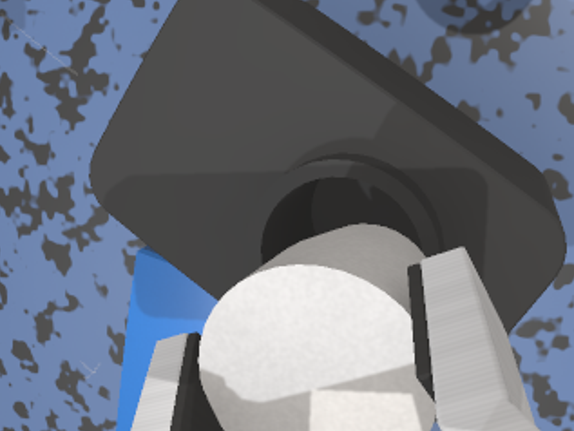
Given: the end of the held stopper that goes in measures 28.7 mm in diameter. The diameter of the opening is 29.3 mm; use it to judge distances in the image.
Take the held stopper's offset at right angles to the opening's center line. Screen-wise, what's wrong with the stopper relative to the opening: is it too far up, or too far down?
It's too far down on the screen.
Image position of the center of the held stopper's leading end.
[367, 290]
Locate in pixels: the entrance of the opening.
[339, 259]
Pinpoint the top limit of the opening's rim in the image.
[338, 177]
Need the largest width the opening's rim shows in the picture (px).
166 px
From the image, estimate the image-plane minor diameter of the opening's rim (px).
153 px
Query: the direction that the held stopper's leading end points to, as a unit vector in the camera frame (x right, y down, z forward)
[0.18, -0.19, 0.97]
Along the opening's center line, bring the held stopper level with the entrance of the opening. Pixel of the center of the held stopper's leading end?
[374, 278]
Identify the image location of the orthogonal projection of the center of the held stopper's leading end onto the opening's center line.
[331, 270]
